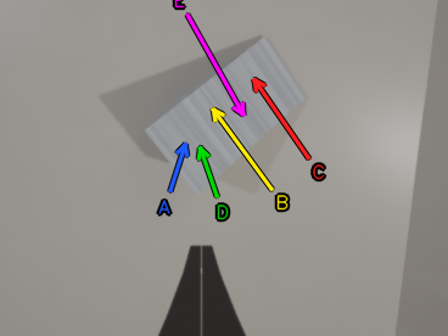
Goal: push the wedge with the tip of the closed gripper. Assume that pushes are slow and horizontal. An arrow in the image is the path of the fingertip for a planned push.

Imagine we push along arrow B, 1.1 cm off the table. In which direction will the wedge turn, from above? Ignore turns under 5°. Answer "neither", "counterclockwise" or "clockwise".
counterclockwise
